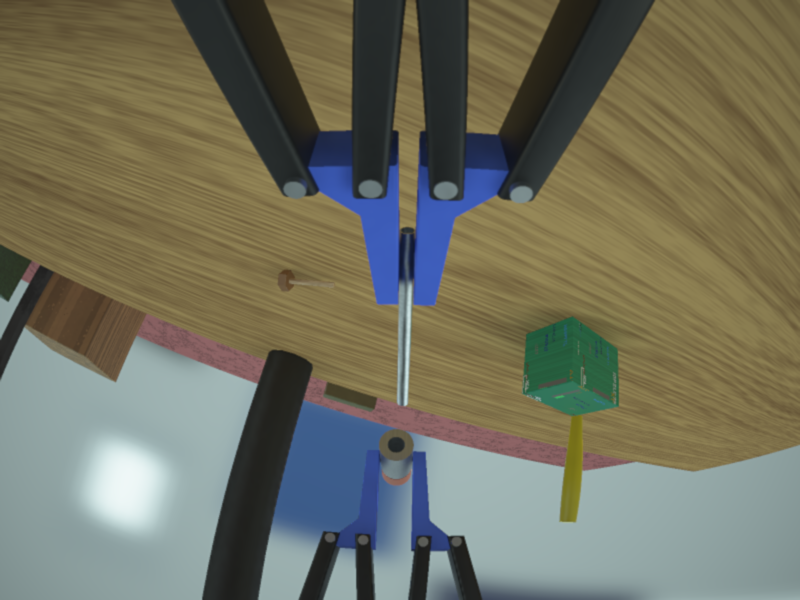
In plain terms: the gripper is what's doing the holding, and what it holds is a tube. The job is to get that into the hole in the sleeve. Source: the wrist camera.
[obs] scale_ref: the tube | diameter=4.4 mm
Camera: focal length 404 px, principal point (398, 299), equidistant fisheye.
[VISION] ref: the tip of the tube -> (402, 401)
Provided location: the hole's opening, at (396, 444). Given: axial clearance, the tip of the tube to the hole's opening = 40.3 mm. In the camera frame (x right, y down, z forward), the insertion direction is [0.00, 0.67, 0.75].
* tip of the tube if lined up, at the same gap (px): (396, 407)
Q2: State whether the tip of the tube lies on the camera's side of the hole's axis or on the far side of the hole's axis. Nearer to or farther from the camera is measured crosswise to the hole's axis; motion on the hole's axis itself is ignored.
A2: far side
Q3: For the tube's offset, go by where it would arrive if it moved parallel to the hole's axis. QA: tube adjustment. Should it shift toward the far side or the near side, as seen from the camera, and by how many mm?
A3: Near side, 2.8 mm
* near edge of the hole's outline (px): (396, 452)
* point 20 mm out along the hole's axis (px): (396, 428)
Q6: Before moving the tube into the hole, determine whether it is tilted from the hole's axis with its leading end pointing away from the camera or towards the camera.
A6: towards
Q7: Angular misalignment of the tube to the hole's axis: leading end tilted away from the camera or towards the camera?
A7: towards
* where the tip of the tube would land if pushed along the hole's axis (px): (401, 439)
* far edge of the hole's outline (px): (396, 436)
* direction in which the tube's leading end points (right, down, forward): [-0.01, 0.79, 0.61]
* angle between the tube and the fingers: 18.9 degrees
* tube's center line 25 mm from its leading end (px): (404, 358)
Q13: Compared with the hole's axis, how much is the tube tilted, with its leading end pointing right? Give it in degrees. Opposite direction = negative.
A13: -0.5
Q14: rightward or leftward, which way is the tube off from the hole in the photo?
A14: rightward
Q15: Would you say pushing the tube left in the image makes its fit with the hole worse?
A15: No
